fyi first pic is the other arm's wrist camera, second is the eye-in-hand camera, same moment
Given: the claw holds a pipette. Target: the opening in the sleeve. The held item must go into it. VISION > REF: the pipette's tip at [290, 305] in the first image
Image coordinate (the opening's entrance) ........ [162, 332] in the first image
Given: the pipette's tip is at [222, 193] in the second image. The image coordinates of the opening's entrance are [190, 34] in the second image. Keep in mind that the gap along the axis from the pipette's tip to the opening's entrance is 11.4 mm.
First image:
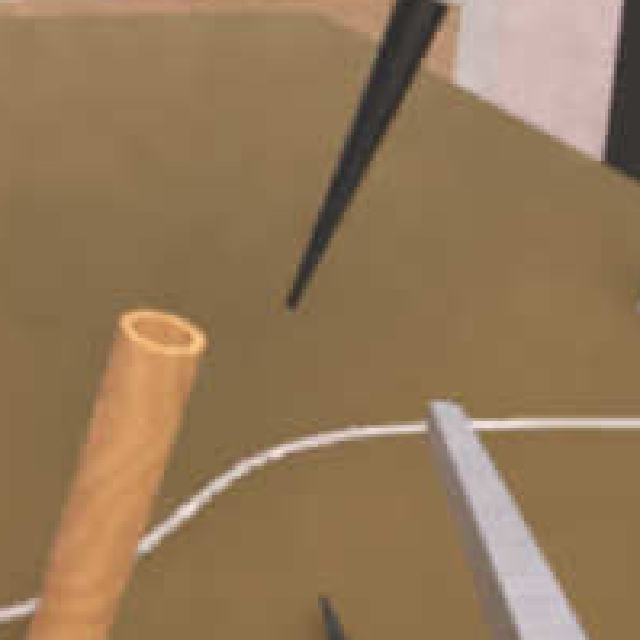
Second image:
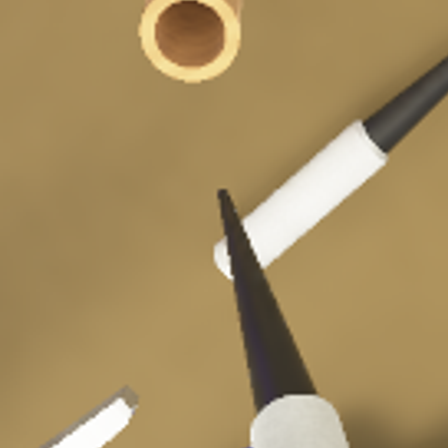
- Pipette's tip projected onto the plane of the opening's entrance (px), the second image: [225, 149]
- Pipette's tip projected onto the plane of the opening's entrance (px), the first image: [265, 378]
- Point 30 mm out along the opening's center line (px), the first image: [221, 135]
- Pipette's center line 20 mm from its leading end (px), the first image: [350, 170]
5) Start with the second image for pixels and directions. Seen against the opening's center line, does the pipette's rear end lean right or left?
Right
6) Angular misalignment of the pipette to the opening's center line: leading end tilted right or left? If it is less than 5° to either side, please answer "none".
Left
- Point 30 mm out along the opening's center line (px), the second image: [177, 152]
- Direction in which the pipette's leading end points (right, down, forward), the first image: [-0.36, 0.90, 0.24]
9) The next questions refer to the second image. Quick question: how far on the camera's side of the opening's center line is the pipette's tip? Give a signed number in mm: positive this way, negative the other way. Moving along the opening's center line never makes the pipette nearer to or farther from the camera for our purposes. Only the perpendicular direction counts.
-15.1
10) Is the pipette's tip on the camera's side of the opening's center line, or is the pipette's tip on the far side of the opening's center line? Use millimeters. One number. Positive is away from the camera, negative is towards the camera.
15.1
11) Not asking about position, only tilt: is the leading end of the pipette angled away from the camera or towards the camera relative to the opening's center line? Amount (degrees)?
0°
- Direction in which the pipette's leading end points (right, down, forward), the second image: [-0.21, -0.65, 0.73]
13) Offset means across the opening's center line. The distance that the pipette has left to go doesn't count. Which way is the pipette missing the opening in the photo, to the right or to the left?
It's missing it to the right.
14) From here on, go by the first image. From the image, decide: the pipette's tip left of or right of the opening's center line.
Right
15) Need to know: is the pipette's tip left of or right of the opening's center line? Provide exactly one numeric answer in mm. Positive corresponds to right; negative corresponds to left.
15.6
